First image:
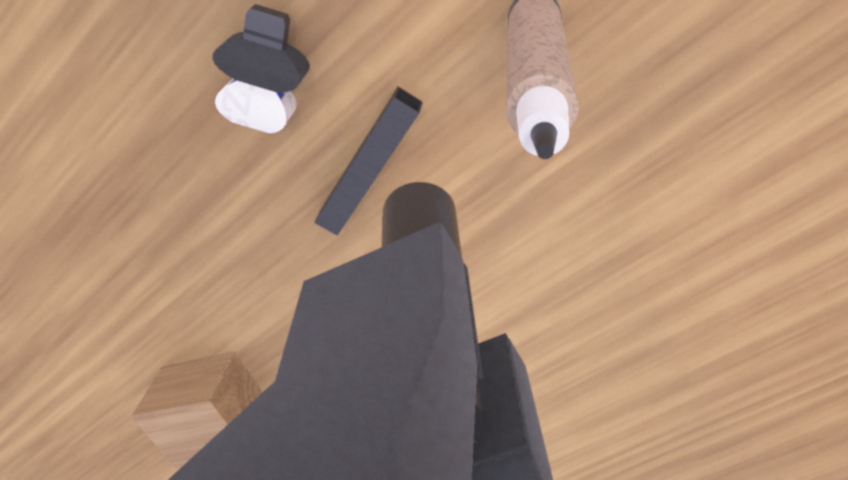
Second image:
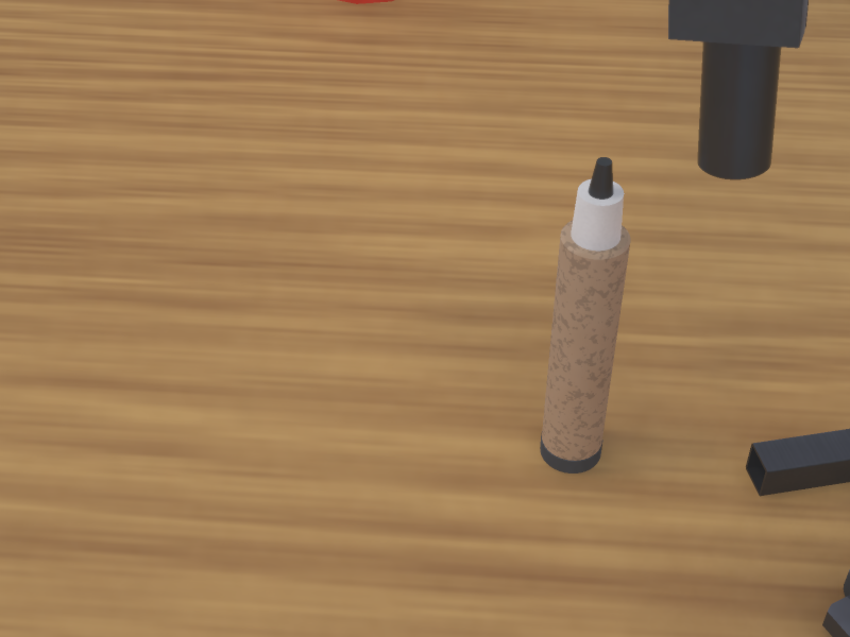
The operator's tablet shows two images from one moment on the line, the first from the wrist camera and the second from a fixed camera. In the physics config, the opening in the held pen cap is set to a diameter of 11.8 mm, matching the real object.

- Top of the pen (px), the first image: (545, 151)
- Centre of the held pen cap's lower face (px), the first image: (419, 212)
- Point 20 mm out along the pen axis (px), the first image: (549, 205)
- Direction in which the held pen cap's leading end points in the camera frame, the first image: [-0.04, -0.58, 0.81]
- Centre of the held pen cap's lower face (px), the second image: (733, 162)
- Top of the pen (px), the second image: (604, 161)
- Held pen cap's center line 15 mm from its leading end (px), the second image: (738, 94)
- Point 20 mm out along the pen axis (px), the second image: (614, 79)
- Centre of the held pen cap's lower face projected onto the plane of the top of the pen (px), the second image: (728, 188)
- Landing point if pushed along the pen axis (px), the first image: (422, 196)
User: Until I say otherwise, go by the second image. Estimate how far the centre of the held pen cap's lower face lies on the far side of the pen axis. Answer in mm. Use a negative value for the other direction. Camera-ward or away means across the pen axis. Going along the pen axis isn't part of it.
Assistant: -3.8
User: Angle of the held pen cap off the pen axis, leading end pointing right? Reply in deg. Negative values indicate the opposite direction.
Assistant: 6
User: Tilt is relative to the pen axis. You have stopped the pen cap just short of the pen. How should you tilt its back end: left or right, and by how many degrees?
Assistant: Right, 6°
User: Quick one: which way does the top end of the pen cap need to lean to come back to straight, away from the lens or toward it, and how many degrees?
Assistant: Toward the lens, 6°
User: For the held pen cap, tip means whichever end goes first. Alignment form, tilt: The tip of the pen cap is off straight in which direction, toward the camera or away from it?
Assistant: The tip is off straight by 6° toward the camera.
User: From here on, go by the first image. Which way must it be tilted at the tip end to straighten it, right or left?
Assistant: right
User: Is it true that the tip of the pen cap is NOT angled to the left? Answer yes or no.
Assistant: no
